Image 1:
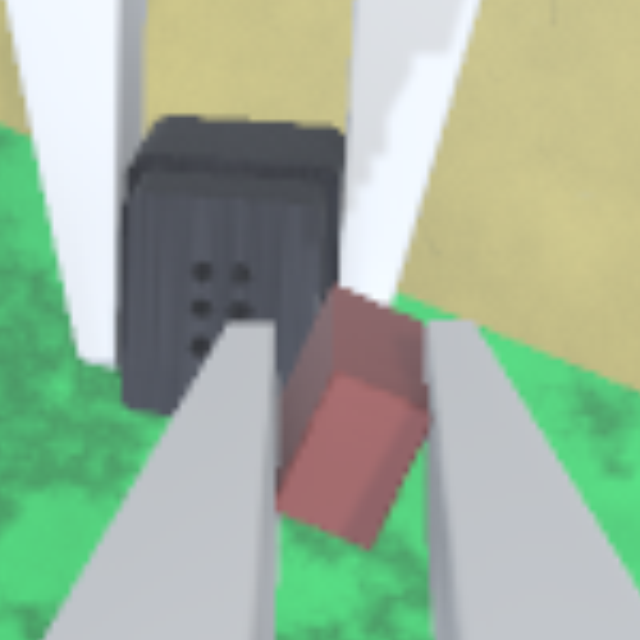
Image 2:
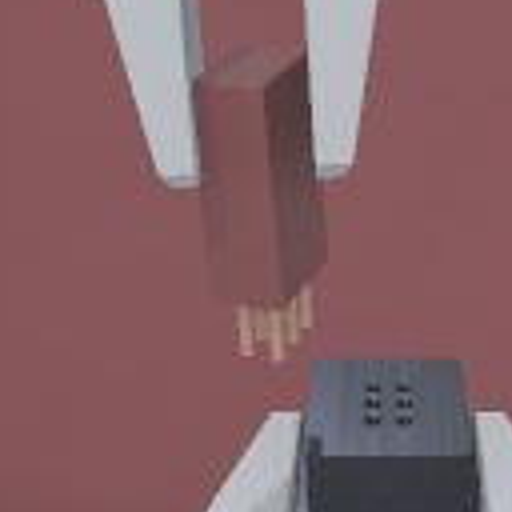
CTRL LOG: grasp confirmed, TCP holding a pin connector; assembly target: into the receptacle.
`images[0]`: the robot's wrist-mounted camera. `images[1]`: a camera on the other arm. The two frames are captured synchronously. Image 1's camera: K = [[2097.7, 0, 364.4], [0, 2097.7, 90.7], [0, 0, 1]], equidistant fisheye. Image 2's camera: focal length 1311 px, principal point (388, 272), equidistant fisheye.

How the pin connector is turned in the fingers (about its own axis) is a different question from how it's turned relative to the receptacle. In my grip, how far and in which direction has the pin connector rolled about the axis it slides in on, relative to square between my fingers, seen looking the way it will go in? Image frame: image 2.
24° clockwise
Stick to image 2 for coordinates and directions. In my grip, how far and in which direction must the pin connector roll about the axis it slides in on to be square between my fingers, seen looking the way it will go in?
24° counterclockwise
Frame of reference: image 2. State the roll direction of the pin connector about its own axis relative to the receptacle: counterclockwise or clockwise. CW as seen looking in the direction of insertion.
clockwise
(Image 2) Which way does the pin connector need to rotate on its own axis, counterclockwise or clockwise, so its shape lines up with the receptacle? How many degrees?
counterclockwise, 21°
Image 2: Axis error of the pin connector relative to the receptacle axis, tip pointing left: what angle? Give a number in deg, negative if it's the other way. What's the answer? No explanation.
-3
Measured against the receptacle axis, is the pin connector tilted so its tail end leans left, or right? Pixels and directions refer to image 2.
left
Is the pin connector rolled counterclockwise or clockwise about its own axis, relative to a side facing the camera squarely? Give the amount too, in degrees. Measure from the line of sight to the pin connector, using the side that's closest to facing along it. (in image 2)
clockwise, 28°
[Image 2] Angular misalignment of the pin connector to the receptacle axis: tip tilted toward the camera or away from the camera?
away
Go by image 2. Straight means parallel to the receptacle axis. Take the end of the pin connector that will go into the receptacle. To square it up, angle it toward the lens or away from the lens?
Toward the lens
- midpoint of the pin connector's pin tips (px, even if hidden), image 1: (348, 339)
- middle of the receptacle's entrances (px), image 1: (220, 310)
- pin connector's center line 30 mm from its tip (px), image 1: (352, 459)
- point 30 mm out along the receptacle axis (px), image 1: (181, 435)
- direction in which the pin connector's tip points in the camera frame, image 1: [-0.02, -0.17, 0.98]
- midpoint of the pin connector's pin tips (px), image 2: (277, 339)
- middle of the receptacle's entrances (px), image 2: (388, 403)
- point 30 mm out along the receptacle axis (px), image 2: (388, 145)
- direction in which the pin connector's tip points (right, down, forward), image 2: [0.05, 0.88, 0.47]
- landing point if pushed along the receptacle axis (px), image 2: (280, 409)
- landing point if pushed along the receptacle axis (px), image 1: (352, 306)
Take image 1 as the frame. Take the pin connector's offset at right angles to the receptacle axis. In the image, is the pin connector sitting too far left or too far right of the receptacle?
Right
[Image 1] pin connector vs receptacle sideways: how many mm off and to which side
11.4 mm, right
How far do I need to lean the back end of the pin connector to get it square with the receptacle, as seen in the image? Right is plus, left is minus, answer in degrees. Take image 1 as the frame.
-2°
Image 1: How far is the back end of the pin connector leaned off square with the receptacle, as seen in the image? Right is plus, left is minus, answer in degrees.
2°
